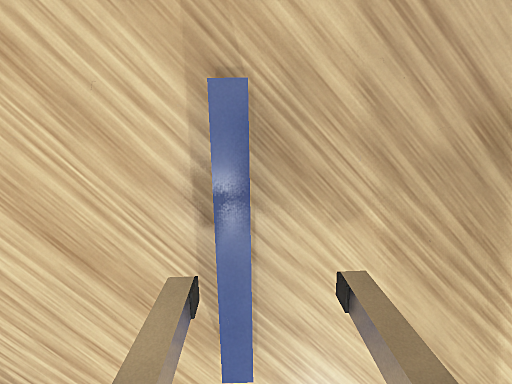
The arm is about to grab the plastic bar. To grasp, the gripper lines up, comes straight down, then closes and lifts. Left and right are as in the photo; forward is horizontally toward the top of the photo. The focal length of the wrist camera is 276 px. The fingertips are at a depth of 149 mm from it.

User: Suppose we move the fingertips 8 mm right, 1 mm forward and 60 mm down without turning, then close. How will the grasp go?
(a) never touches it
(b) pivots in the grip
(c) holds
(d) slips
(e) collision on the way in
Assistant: e

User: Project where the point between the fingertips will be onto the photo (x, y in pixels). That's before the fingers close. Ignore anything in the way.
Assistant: [272, 239]

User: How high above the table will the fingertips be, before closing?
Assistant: 14 mm
